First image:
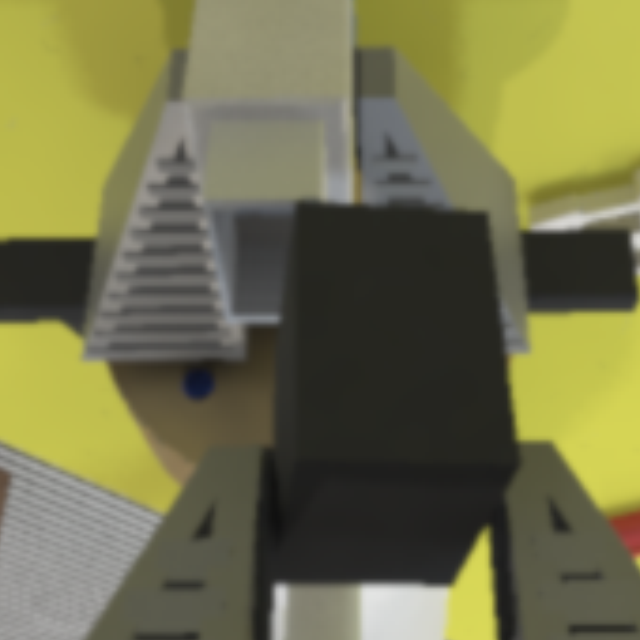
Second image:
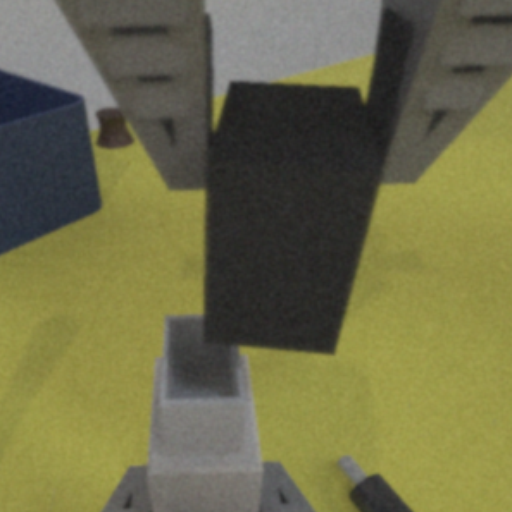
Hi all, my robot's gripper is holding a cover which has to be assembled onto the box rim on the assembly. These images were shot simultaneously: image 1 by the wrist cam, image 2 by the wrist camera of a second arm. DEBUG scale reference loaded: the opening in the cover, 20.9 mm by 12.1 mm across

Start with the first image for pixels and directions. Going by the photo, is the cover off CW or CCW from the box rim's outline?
It's off 9° CW.

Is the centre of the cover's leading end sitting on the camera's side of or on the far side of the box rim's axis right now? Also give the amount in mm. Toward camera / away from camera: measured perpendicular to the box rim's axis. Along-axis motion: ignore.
Camera's side, 6.1 mm

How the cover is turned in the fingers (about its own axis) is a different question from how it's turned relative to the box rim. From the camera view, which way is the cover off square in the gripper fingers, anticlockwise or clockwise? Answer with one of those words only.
clockwise

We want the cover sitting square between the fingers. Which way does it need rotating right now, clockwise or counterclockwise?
It needs rotating counterclockwise, by 9°.

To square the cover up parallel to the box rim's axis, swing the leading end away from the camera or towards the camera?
Away

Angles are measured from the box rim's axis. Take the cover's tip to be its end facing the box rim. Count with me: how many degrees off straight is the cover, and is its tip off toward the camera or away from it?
3 degrees, toward the camera.

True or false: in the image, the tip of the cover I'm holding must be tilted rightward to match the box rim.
True

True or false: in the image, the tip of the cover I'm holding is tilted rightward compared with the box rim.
False

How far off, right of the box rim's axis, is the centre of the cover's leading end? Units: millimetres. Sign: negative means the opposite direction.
+10.1

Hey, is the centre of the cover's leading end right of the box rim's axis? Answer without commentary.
Yes
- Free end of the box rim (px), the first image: (270, 264)
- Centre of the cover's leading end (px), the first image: (372, 287)
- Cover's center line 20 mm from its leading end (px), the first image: (381, 483)
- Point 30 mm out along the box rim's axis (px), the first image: (253, 538)
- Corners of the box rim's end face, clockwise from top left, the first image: (202, 200), (320, 198), (329, 321), (226, 323)
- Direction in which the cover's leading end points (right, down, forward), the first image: [-0.05, -0.80, 0.60]
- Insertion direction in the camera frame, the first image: [-0.02, -0.77, 0.64]
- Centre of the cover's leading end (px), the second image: (271, 291)
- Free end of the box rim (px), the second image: (201, 355)
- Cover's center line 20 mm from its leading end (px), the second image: (288, 155)
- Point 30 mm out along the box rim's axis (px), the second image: (194, 147)
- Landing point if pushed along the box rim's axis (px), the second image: (268, 330)
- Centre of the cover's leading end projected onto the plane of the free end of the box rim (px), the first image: (371, 229)
